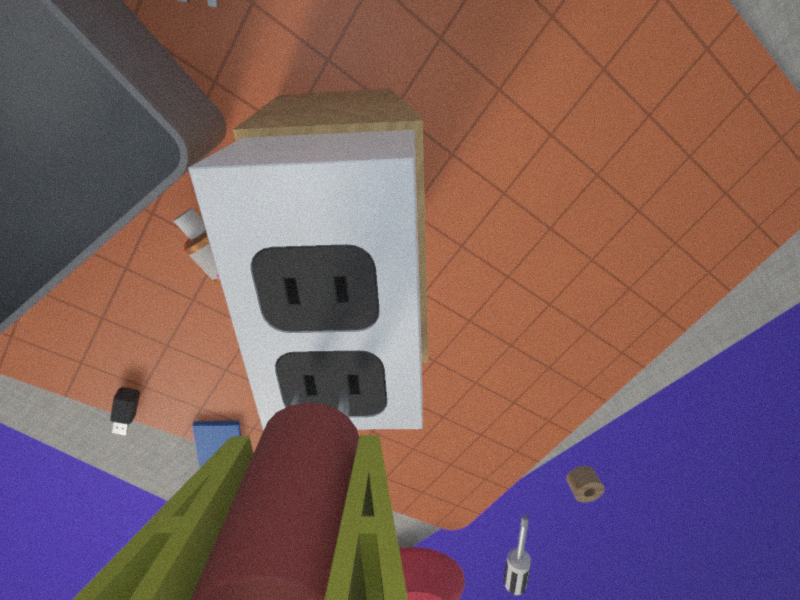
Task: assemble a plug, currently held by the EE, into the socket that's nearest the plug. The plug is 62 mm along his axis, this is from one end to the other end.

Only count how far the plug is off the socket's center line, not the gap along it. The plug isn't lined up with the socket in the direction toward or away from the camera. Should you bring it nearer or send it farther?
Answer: Nearer
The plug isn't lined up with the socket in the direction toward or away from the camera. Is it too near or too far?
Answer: Too far
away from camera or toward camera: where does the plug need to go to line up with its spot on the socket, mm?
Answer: toward camera, 0.7 mm
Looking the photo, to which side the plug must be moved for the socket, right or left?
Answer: Right
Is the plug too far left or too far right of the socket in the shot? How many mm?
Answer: Left, 1.6 mm
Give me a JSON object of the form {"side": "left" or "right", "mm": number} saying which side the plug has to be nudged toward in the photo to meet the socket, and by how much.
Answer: {"side": "right", "mm": 1.6}
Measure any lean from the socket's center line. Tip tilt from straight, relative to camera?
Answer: 9.7° away from the camera.
